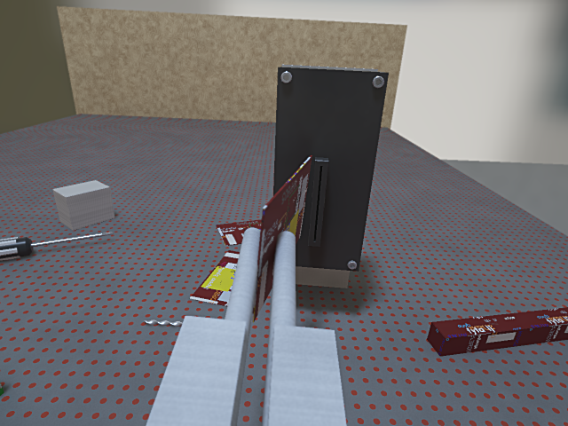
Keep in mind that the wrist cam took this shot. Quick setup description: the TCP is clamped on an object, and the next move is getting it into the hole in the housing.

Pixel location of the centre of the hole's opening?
[317, 205]

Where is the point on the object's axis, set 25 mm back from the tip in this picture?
[295, 213]

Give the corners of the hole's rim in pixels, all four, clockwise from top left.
[320, 167], [322, 167], [315, 240], [313, 240]

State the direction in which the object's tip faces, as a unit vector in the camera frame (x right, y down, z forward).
[0.27, -0.37, 0.89]

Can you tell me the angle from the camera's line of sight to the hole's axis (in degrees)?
21.9°

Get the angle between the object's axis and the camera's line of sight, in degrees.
23.5°

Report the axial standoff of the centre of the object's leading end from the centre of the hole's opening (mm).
14.1 mm

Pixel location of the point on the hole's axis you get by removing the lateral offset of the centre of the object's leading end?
[318, 214]

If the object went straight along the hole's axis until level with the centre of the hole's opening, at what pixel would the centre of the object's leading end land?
[305, 190]

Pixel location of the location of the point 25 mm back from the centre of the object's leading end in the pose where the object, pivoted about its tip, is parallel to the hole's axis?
[304, 213]

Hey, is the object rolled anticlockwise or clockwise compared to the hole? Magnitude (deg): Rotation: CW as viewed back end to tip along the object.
clockwise, 4.0°

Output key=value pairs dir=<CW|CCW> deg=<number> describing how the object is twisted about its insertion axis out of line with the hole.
dir=CW deg=4.0

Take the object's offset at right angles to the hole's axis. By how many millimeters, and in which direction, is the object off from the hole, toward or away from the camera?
10.9 mm toward the camera

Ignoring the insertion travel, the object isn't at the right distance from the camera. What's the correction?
Move it farther from the camera.

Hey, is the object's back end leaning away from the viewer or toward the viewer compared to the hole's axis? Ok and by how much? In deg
toward, 0.6°

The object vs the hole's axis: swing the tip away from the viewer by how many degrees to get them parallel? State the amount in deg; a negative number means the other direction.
-0.6

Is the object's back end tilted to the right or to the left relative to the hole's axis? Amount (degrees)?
left, 11.6°

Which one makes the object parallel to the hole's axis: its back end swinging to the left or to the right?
right

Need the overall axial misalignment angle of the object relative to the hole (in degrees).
11.6°
